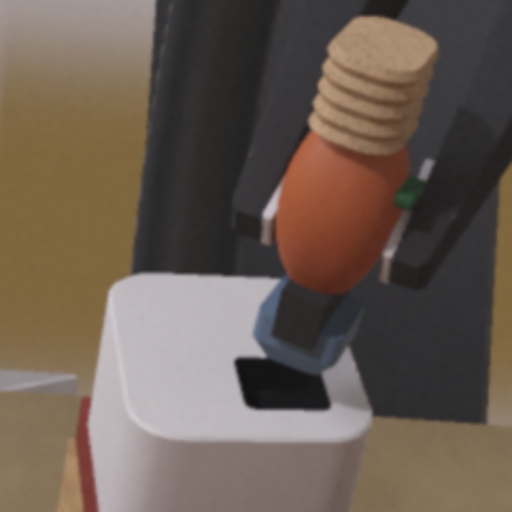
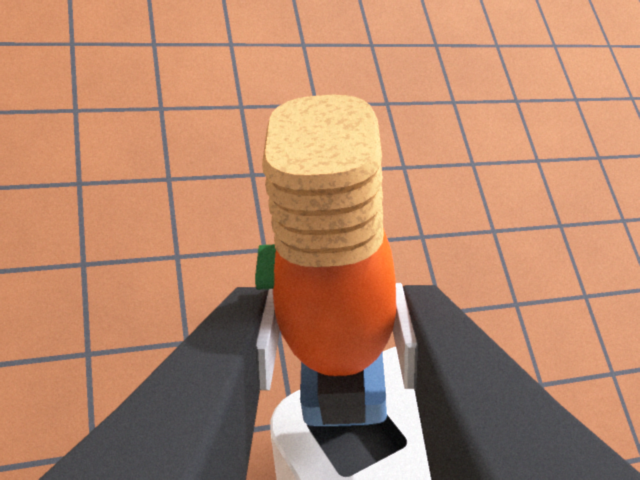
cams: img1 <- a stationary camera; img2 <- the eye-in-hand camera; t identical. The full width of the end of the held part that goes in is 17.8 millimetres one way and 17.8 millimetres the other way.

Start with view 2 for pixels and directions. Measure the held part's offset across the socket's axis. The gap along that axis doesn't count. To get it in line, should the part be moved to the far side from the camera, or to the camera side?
To the camera side, 1.1 mm.

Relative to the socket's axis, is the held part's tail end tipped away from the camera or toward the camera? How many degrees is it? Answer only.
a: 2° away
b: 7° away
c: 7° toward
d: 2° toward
d

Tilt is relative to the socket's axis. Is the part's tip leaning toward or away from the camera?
It's leaning away from the camera.

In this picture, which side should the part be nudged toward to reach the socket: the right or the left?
It should be nudged toward the right.

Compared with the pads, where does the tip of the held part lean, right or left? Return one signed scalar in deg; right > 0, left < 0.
3

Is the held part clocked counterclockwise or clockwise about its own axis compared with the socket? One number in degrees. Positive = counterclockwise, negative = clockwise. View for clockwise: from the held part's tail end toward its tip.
-30

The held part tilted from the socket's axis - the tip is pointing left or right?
Right
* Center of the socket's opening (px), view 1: [282, 383]
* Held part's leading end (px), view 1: [299, 353]
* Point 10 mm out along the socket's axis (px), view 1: [290, 343]
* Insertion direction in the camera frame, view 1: [-0.22, 0.88, 0.42]
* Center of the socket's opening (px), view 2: [356, 432]
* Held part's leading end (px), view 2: [345, 403]
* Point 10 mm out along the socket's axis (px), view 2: [356, 404]
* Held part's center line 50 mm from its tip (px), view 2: [329, 229]
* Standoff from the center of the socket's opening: 0.0091 m
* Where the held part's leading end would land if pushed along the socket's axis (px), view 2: [345, 428]
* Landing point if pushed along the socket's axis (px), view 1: [291, 390]
